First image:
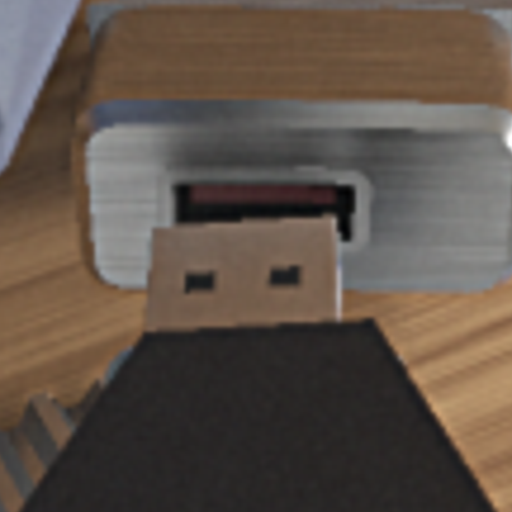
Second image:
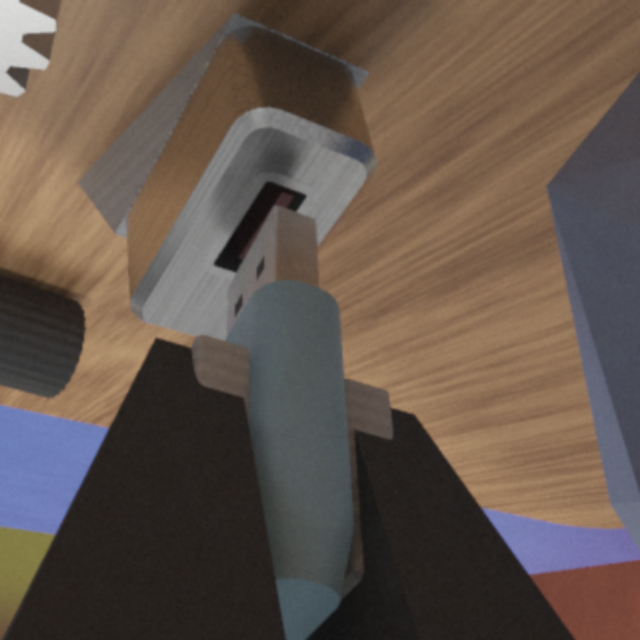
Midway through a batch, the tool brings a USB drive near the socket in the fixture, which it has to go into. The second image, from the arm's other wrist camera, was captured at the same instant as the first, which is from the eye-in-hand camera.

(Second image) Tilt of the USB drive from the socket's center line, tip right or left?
right
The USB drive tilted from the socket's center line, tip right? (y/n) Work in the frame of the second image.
yes
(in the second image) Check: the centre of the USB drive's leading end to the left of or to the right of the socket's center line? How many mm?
0.8 mm right
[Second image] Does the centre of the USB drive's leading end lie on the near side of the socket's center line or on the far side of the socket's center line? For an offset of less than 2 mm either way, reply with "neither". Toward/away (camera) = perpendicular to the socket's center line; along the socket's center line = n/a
neither
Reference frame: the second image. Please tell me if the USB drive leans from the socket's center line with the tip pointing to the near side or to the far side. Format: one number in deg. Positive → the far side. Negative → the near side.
2.6
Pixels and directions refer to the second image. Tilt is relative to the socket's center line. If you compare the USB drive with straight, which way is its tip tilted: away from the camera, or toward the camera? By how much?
Away from the camera, 2.6 degrees
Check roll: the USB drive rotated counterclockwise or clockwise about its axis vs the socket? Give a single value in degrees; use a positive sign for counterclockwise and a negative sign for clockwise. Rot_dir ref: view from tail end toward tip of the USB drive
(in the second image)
4.5
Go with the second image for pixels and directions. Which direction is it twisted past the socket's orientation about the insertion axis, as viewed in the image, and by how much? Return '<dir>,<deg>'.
counterclockwise,4.5
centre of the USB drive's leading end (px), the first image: (246, 244)
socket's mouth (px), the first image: (263, 211)
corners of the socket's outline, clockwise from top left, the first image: (171, 181), (355, 183), (353, 241), (174, 239)
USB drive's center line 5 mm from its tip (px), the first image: (245, 297)
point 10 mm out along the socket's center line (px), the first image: (258, 301)
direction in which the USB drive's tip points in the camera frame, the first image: [0.00, -0.79, 0.62]
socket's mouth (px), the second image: (258, 230)
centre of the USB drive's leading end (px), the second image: (270, 254)
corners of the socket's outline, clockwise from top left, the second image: (266, 179), (308, 194), (251, 277), (211, 265)
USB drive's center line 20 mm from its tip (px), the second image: (271, 406)
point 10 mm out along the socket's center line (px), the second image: (269, 300)
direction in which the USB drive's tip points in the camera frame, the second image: [0.00, -0.79, 0.62]
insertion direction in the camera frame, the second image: [-0.11, -0.80, 0.59]
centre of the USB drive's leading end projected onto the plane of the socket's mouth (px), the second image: (265, 225)
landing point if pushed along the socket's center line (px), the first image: (248, 207)
